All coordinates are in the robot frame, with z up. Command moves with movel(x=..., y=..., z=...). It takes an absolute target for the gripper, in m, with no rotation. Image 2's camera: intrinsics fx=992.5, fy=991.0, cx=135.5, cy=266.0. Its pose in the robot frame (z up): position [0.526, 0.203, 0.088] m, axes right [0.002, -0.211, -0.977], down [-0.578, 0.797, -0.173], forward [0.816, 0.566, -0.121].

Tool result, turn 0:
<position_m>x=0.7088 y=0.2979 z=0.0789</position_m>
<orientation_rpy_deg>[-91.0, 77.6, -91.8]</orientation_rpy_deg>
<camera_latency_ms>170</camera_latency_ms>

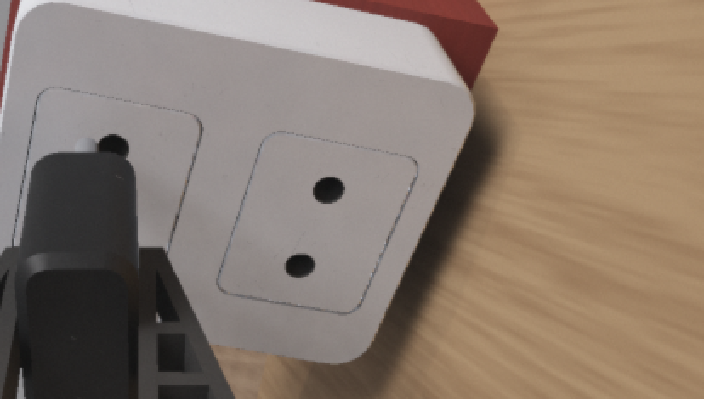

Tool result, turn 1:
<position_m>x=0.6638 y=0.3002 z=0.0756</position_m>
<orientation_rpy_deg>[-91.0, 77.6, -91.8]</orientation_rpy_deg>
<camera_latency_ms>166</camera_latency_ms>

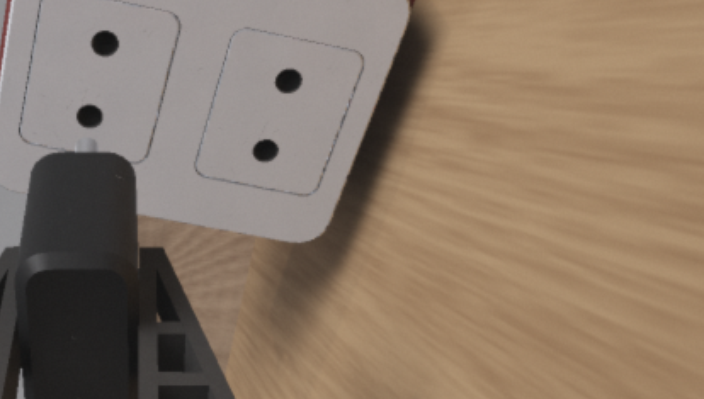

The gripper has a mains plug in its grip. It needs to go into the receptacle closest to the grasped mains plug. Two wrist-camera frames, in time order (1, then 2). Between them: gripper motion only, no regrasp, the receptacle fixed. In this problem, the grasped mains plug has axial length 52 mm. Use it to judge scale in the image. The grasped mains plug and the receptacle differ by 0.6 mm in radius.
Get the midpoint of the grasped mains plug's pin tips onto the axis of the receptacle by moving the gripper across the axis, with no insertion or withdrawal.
movel(x=0.6638, y=0.2999, z=0.0756)
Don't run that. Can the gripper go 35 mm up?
movel(x=0.6638, y=0.3002, z=0.1106)
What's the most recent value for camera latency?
166 ms
